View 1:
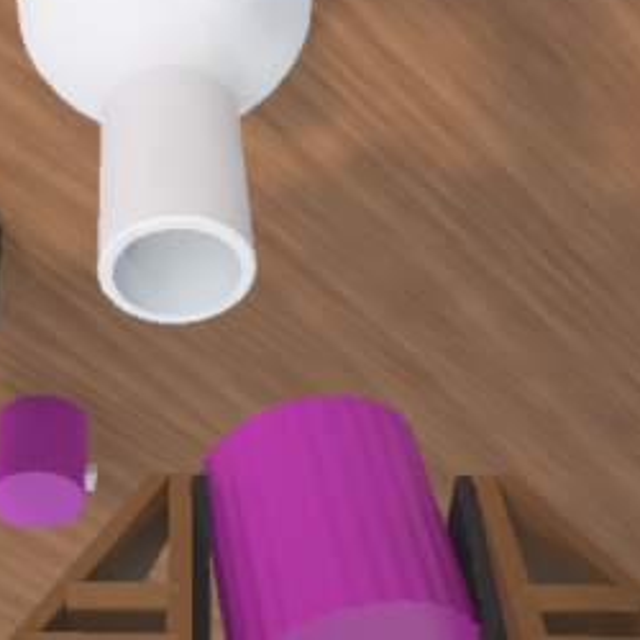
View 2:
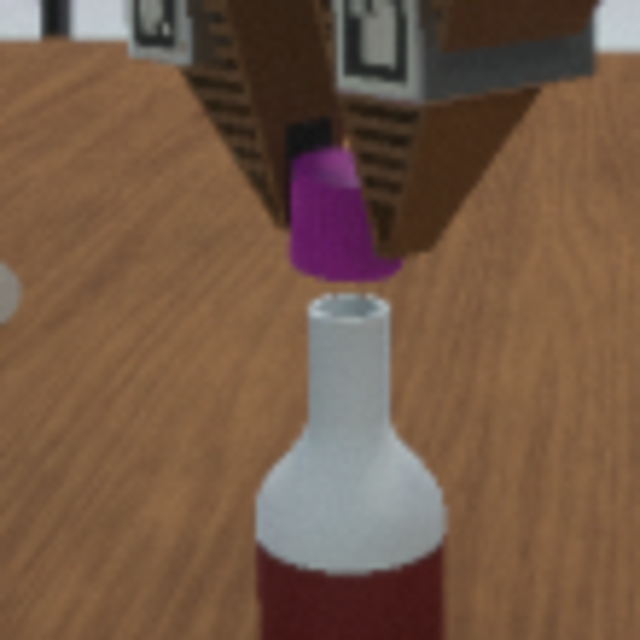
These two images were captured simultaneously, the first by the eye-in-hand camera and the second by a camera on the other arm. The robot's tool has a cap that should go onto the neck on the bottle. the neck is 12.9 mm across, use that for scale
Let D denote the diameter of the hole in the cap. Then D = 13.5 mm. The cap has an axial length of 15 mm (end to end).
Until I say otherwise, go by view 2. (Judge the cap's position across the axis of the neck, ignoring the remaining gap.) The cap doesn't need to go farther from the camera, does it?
Yes, it does.
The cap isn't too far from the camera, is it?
No, it isn't.
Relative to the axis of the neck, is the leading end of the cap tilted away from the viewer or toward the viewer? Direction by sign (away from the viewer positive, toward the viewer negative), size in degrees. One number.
+5
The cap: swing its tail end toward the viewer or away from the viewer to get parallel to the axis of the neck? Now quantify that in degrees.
Away, 5°
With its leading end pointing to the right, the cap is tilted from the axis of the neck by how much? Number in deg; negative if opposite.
-4
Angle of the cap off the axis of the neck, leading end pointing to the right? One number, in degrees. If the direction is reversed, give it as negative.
-4
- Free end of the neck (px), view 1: (177, 273)
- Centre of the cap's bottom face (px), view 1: (307, 462)
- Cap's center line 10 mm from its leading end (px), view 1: (341, 598)
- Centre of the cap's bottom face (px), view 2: (345, 260)
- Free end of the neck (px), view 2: (348, 306)
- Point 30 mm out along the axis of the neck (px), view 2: (347, 118)
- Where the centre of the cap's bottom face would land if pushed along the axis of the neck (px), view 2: (346, 334)
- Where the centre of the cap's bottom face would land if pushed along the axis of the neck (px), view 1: (289, 335)
